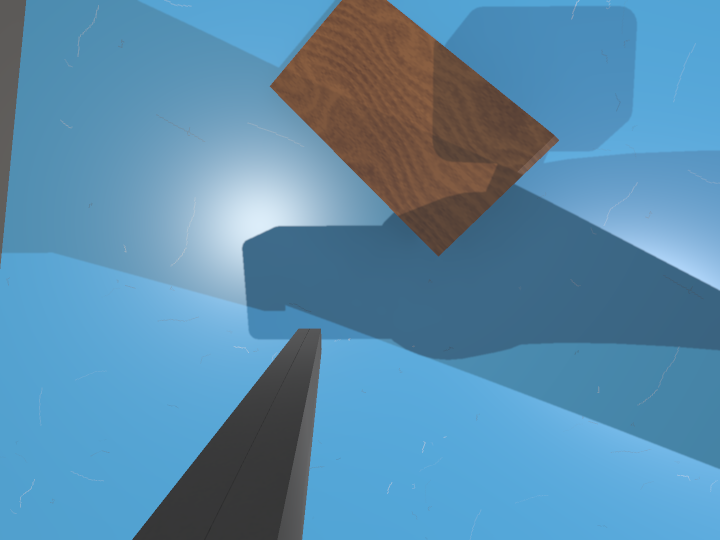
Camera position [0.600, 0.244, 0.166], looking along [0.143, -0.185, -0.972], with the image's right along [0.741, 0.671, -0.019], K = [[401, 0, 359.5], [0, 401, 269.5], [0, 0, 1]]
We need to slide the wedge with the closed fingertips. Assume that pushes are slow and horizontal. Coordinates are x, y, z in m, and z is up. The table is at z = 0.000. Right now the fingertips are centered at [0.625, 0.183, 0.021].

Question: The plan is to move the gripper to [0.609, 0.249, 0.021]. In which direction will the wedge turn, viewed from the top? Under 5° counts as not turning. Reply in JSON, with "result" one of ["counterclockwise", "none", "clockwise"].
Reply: {"result": "none"}

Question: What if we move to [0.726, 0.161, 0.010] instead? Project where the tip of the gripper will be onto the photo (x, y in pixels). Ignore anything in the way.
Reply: [448, 500]
